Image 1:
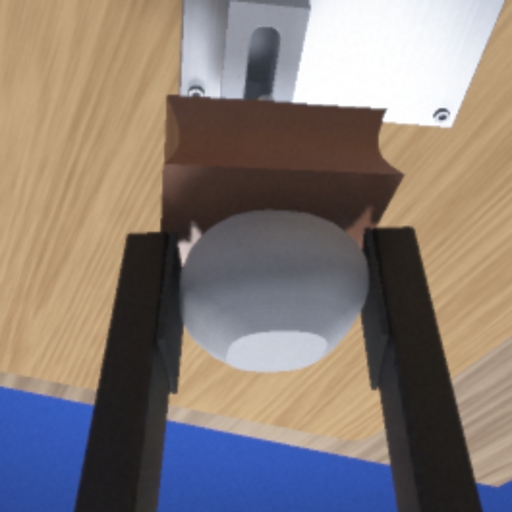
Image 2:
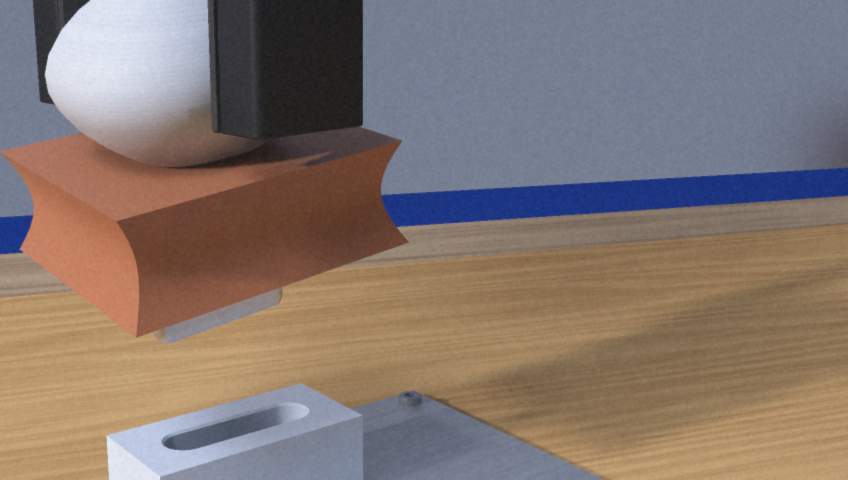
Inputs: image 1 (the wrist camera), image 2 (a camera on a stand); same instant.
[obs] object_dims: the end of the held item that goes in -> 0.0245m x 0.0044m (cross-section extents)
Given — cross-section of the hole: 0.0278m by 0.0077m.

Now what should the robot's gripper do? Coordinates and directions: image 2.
Tilt the held item's rear end 5° right and 7° away from the camera, pivoting on its tip. Move the held item 2.4 mm right and 1.2 mm away from the camera. Then slide it straight in.
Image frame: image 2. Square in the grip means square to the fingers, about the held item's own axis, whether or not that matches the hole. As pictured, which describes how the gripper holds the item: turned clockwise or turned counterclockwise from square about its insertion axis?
It's held turned clockwise from square.
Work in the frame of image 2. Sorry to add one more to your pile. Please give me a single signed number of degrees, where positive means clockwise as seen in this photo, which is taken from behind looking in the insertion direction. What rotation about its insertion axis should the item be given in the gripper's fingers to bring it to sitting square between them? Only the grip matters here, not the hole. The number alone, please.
-10
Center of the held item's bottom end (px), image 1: [260, 127]
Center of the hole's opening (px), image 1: [261, 71]
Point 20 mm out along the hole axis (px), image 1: [261, 118]
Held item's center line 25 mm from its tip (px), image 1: [266, 212]
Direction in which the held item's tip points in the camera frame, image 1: [-0.06, -0.78, 0.62]
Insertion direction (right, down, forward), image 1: [-0.01, -0.68, 0.74]
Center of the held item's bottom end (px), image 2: [220, 319]
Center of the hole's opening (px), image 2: [237, 425]
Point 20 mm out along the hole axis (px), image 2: [234, 318]
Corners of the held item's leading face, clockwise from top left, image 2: [154, 336], [271, 295], [283, 302], [166, 344]
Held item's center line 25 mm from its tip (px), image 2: [202, 181]
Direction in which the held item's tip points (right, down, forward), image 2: [0.05, 0.93, 0.37]
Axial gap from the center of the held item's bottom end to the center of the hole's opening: 20.3 mm
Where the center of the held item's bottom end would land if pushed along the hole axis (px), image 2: [224, 428]
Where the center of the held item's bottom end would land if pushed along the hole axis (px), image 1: [259, 78]
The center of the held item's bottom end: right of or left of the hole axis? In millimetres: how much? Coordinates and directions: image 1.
Left, 0.4 mm
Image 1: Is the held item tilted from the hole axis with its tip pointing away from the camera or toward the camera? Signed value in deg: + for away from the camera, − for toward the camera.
-9
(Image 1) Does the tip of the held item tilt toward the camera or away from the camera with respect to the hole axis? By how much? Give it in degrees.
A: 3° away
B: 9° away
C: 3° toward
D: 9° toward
D
